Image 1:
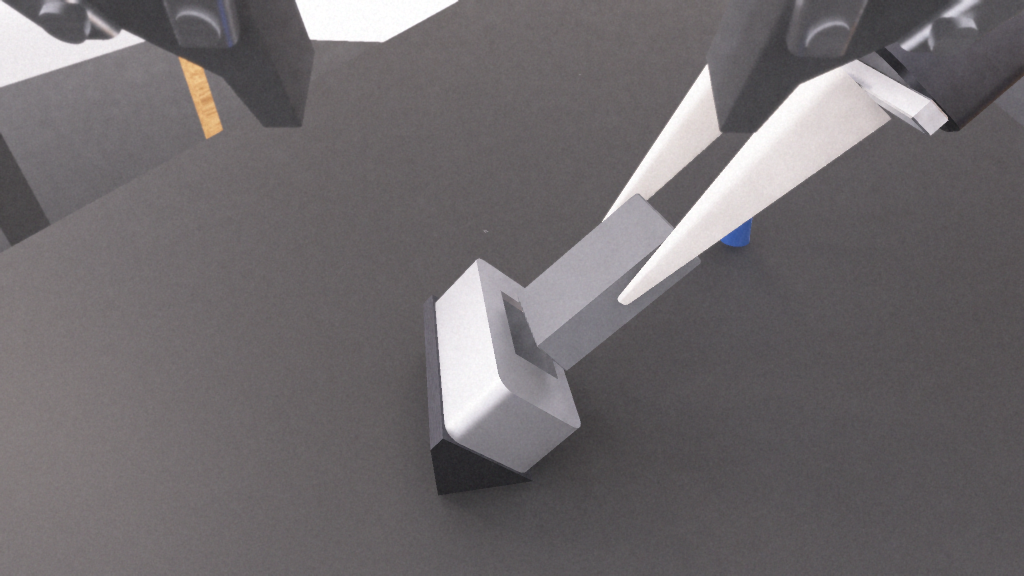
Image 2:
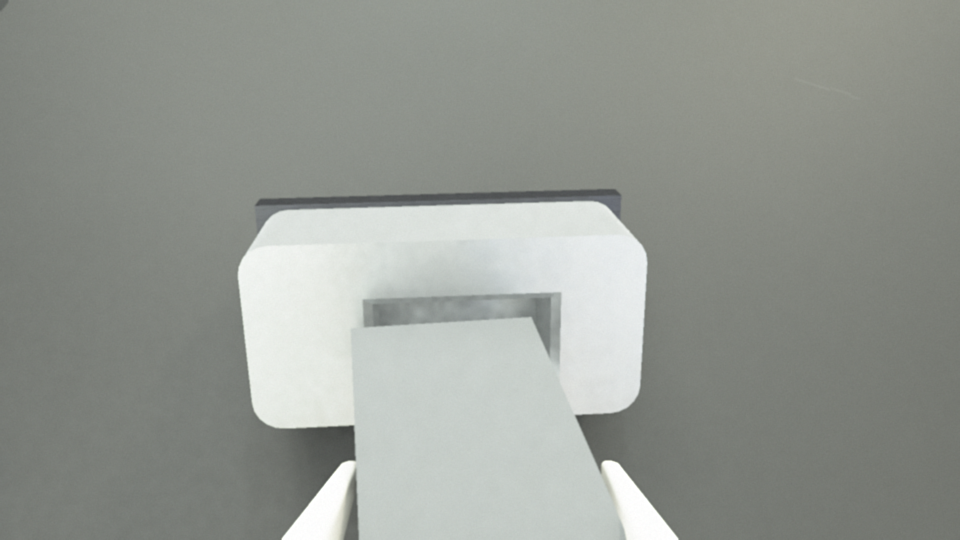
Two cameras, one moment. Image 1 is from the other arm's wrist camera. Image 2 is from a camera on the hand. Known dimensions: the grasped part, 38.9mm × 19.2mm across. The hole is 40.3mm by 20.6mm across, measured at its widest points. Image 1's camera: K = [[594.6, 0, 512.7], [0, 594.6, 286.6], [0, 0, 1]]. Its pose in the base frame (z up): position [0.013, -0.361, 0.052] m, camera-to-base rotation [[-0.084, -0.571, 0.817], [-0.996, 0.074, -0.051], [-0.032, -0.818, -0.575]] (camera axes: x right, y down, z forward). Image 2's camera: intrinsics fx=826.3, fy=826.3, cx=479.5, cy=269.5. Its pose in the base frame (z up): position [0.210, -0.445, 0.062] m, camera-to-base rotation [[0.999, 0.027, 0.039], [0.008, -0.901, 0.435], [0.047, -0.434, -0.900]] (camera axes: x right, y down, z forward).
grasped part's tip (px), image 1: x=539, y=332
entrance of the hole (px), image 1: x=528, y=332
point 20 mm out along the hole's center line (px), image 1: x=559, y=303
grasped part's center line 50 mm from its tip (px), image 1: x=630, y=256
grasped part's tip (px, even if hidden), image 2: x=442, y=359
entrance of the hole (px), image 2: x=463, y=346
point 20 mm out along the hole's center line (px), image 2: x=469, y=386
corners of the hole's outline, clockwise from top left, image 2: x=371, y=307, x=552, y=300, x=550, y=383, x=376, y=391
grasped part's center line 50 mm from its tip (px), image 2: x=477, y=518
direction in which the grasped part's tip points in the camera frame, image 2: [-0.16, -0.43, 0.89]
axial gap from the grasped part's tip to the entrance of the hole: 6 mm
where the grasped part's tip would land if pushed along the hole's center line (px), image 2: x=441, y=348
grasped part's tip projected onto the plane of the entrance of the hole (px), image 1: x=530, y=340

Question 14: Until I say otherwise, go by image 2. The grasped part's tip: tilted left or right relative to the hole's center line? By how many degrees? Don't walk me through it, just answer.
left, 4 degrees

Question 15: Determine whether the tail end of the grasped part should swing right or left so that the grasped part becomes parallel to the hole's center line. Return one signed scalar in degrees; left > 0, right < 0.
4

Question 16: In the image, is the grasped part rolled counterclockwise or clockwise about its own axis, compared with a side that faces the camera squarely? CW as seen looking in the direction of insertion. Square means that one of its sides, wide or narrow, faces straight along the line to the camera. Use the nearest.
clockwise

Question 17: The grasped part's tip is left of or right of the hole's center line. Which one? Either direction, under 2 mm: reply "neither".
left

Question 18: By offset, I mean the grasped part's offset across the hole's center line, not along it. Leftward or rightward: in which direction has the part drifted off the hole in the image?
Leftward

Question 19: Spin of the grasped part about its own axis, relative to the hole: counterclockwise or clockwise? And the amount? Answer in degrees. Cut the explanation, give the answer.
clockwise, 1 degree

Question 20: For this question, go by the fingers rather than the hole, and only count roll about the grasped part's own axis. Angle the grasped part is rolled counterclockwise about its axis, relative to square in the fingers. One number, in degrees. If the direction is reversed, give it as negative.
-1

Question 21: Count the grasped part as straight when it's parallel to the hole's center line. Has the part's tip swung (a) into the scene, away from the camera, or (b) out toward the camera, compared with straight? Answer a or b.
b

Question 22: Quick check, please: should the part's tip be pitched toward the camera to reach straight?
No

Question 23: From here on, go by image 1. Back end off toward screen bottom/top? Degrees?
Toward screen bottom, 3°

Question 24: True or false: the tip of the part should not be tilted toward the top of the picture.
True

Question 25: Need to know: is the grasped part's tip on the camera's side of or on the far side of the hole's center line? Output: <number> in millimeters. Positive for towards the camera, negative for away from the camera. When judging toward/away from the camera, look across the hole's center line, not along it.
4
